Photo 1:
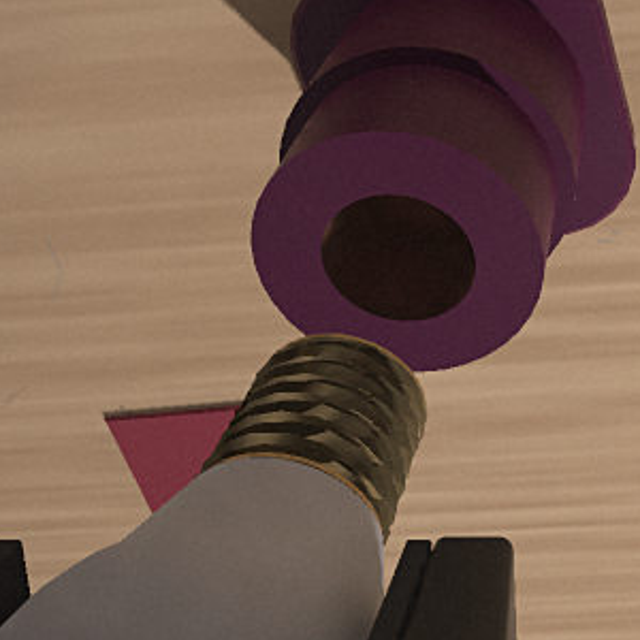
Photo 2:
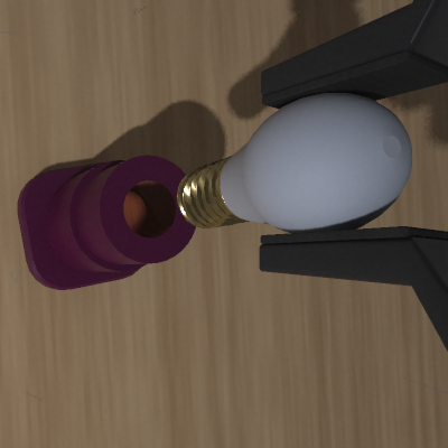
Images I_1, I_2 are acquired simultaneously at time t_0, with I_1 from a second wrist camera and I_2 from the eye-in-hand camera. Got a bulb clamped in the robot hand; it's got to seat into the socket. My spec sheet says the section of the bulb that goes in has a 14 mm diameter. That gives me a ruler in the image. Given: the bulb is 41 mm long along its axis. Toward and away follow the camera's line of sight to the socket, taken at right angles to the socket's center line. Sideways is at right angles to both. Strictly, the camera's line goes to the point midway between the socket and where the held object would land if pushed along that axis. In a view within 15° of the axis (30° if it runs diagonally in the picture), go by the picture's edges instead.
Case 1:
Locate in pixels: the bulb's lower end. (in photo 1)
(345, 398)
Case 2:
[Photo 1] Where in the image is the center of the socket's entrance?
(398, 260)
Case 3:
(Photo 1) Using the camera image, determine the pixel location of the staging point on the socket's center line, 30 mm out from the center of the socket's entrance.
(308, 497)
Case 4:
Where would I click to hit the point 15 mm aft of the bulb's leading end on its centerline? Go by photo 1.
(276, 546)
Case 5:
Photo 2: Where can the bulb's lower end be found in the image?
(202, 198)
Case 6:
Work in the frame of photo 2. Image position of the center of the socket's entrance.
(149, 209)
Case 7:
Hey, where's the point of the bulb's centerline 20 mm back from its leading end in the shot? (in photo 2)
(275, 178)
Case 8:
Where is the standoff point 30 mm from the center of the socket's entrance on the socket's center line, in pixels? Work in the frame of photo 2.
(229, 190)
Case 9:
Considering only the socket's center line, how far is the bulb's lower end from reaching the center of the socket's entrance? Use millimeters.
20 mm
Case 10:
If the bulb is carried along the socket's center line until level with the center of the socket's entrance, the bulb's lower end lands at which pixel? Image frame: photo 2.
(152, 210)
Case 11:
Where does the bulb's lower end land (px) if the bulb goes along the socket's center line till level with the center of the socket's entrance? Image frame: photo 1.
(400, 254)
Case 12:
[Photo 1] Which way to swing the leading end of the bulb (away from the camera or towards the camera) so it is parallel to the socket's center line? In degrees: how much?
1° towards
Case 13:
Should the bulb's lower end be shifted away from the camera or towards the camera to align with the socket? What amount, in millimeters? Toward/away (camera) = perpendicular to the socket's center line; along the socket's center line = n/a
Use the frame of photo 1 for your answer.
1 mm away
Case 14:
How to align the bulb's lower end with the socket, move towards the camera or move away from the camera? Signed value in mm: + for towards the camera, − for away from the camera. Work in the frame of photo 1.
-1
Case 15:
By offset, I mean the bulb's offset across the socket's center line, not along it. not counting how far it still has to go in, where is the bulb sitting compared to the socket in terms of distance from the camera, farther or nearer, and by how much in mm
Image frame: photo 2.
farther, 1 mm
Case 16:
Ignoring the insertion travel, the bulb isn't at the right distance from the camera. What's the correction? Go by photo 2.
Bring it closer to the camera.
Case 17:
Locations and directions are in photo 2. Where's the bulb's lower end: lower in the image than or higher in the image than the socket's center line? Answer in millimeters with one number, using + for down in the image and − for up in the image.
0
